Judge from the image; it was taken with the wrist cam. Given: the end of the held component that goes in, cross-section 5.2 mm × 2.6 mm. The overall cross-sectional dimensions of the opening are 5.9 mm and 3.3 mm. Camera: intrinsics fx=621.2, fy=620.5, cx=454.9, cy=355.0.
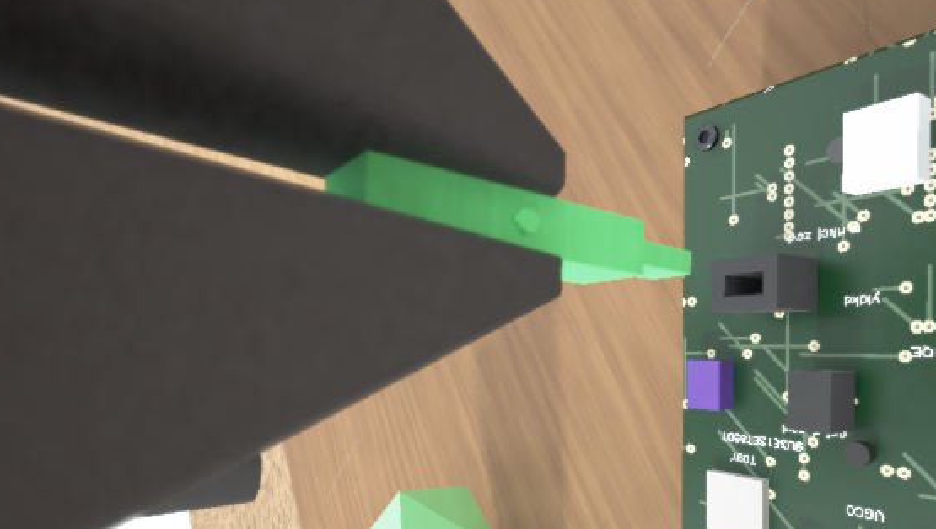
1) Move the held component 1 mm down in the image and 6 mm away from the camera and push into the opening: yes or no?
No. Tilt the held component's tail end 3.5° down in the image, pivoting on its tip. Then make that move, and guide it straight in.
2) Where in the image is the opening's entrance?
(742, 283)
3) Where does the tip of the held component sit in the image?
(672, 266)
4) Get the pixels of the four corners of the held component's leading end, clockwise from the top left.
(654, 258), (692, 251), (691, 274), (653, 279)
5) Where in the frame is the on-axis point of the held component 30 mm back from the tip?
(458, 222)
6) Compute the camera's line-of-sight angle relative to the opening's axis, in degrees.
31.7°
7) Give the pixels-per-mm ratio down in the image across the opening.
6.9
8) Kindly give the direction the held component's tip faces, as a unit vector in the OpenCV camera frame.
[0.83, 0.05, 0.56]
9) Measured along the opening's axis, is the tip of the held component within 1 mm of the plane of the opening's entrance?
No
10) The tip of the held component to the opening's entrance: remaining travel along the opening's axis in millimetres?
25 mm
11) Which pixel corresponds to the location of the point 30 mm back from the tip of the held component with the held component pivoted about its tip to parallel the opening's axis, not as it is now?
(457, 243)
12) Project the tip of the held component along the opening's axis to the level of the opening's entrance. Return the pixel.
(786, 277)
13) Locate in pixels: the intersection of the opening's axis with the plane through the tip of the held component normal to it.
(628, 274)
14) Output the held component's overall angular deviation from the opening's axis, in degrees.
3.6°
